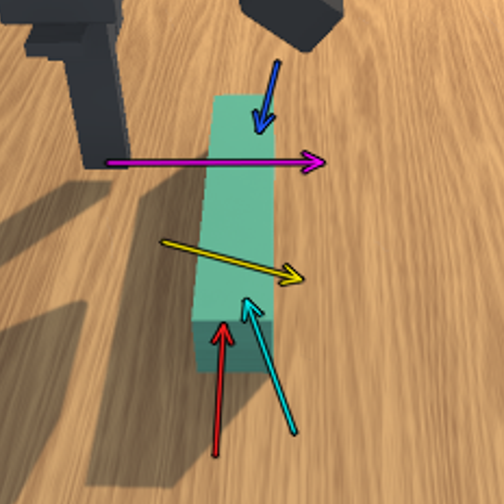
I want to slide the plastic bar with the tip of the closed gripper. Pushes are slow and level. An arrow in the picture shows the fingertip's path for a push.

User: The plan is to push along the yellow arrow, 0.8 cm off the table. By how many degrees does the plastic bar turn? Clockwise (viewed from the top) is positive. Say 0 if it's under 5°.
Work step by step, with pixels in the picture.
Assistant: The push goes from (163, 241) to (300, 279).
In the picture, it goes mostly right.
The center of mass is at (240, 216). Projected to the push's height, it's at (240, 227).
The push's line passes below the center of mass.
Pushing right, below the center of mass, turns it counterclockwise.
Answer: -34
